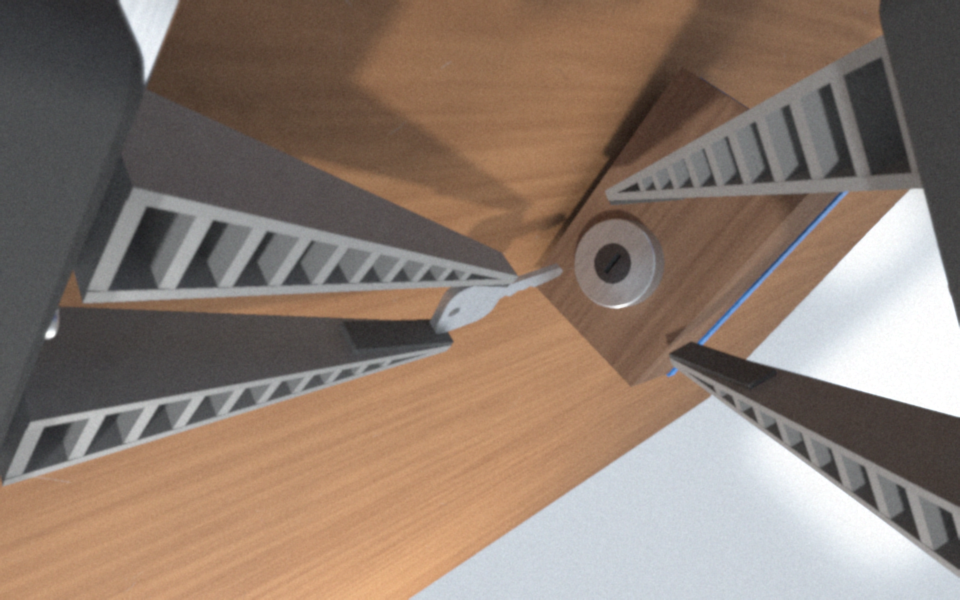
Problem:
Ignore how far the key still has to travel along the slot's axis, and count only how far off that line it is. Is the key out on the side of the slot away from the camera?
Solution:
Yes

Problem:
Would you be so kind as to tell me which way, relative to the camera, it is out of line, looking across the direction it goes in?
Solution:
Away from the camera

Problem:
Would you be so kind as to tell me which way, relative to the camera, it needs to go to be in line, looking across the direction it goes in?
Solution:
Toward the camera

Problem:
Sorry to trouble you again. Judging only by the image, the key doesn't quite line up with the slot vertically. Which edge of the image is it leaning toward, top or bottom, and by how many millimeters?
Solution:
Bottom, 2.4 mm

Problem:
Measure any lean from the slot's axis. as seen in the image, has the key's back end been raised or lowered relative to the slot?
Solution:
it's been lowered.

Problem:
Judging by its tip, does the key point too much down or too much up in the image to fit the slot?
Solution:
up

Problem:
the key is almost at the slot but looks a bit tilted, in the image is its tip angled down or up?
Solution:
its tip is angled up.

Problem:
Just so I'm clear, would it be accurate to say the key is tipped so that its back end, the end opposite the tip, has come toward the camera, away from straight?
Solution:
No

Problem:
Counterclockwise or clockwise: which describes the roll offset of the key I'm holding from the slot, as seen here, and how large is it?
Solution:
Clockwise, 8°.
